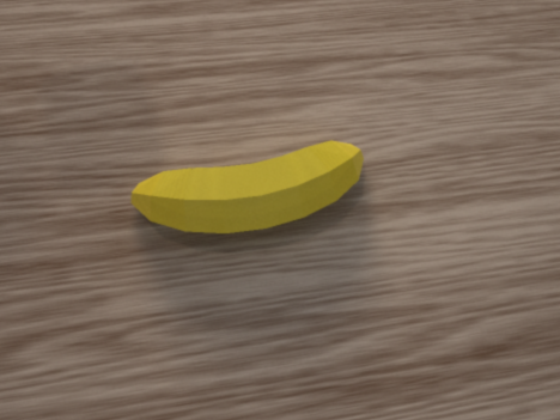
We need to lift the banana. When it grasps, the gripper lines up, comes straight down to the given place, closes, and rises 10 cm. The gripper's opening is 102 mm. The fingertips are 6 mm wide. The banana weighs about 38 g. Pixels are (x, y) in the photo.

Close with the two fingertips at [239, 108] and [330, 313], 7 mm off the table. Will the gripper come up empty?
No.
